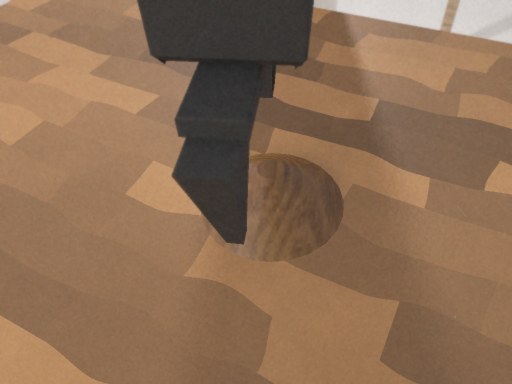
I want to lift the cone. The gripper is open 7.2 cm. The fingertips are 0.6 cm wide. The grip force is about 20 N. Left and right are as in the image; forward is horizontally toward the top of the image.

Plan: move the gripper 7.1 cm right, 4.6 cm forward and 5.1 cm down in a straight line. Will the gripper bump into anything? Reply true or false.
true
